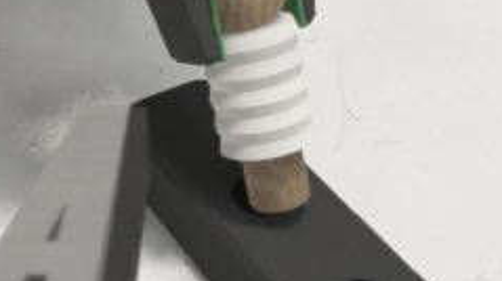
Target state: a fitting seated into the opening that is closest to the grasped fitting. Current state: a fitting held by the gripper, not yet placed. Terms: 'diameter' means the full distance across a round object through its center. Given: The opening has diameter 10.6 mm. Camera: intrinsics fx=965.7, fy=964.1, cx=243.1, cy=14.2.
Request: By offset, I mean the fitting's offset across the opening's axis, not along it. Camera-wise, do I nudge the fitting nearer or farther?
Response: farther
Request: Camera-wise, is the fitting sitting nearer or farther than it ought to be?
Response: nearer
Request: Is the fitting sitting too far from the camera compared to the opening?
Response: No
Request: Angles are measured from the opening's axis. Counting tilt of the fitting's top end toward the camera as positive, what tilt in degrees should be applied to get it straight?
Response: 21°
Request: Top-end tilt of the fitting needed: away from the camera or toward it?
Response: The top end needs tilting 21° toward the camera.
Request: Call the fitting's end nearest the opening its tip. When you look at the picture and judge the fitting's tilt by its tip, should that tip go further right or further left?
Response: The tip should go further left.
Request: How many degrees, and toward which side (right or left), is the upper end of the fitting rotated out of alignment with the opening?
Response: 17° to the left
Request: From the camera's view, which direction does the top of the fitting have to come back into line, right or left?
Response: Right
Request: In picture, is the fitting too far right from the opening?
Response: Yes
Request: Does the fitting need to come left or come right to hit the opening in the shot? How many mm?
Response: Left, 3.5 mm
